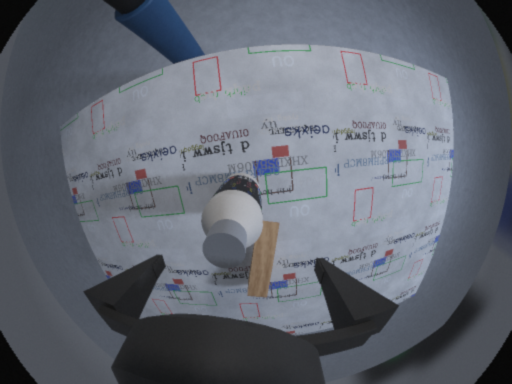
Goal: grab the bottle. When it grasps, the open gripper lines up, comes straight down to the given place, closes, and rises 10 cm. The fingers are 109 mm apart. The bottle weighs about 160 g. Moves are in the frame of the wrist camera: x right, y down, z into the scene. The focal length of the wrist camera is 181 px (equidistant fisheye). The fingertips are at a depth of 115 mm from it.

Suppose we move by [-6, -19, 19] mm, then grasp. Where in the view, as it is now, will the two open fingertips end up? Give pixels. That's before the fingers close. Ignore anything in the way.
[166, 230] and [302, 232]

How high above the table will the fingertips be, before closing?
105 mm

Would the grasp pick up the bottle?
Yes

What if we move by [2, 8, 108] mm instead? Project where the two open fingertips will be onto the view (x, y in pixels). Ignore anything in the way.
[205, 237] and [290, 237]

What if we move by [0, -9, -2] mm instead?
[161, 250] and [317, 253]

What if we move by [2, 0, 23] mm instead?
[178, 251] and [308, 253]

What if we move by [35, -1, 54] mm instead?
[222, 243] and [331, 240]
